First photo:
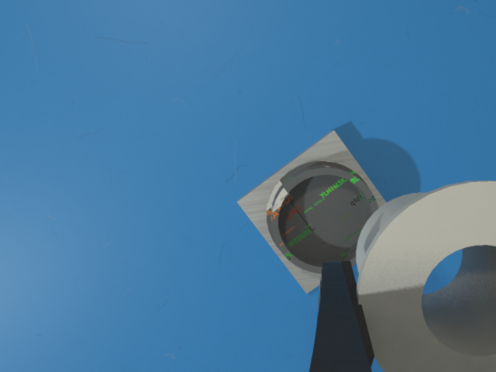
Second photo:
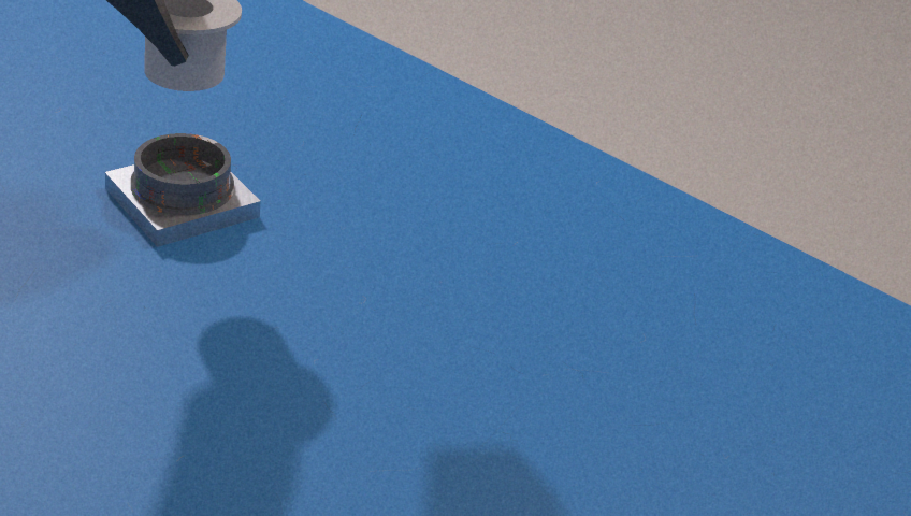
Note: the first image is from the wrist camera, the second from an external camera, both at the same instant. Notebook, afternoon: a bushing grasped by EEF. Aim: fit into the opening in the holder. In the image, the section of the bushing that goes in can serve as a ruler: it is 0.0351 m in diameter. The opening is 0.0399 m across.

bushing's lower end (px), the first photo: [420, 255]
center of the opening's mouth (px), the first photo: [325, 221]
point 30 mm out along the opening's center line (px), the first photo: [338, 240]
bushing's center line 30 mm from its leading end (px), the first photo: [475, 296]
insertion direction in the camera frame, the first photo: [0.04, -0.12, 0.99]
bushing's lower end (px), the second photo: [184, 72]
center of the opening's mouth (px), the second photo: [183, 158]
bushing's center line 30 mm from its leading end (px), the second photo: [186, 10]
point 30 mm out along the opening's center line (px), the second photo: [183, 103]
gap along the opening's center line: 56 mm
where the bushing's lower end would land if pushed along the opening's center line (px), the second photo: [183, 178]
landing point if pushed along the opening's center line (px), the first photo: [367, 215]
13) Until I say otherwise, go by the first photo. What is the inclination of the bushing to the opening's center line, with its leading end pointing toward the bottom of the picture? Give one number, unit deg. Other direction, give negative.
1
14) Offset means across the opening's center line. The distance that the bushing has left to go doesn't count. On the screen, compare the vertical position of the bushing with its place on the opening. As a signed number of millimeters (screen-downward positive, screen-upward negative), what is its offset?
-3 mm
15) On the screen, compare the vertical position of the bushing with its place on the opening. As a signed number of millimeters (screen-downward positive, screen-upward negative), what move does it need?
+3 mm
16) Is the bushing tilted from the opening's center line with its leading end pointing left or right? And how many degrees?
right, 1°
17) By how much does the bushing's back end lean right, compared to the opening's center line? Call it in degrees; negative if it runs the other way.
-1
